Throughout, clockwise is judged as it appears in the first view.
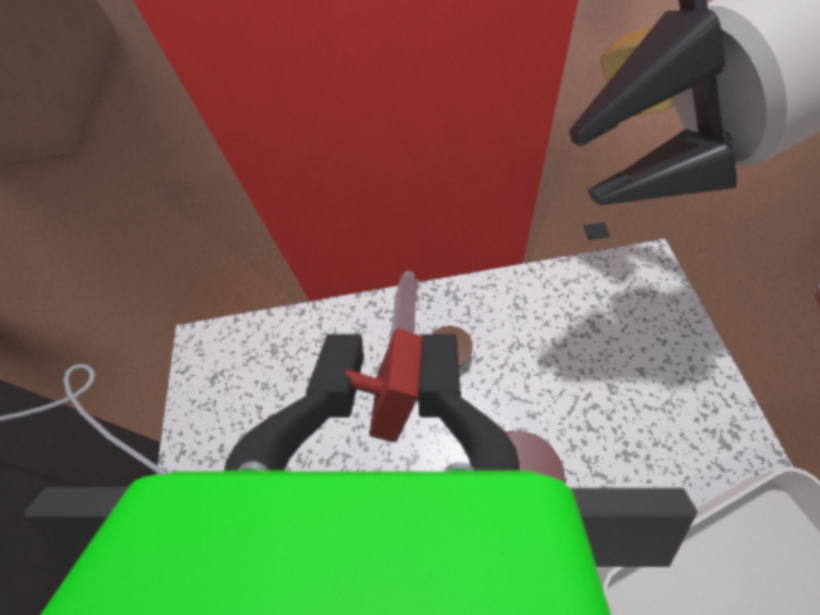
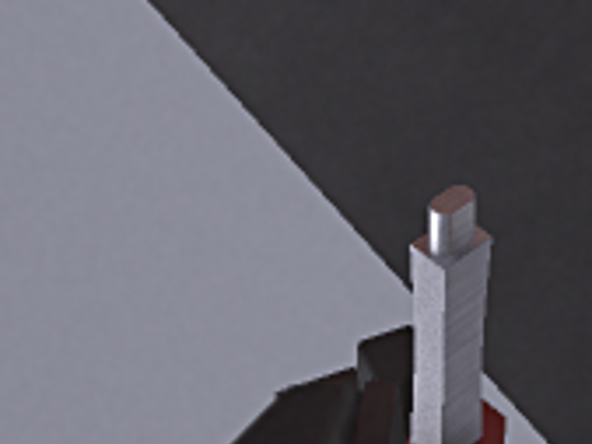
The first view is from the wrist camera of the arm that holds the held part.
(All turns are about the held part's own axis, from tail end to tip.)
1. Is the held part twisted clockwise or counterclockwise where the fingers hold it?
Clockwise
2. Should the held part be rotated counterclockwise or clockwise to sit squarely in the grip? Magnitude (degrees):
Counterclockwise, 21°
